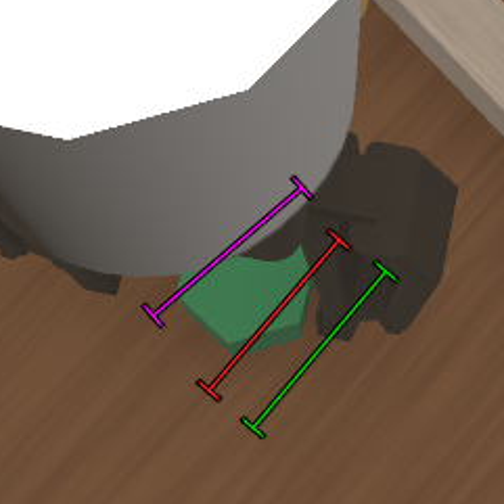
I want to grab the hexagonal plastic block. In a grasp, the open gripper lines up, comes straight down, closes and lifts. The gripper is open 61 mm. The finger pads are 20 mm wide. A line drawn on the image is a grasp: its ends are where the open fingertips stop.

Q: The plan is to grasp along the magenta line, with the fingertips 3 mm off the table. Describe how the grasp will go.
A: It's held firmly, and lifts cleanly.
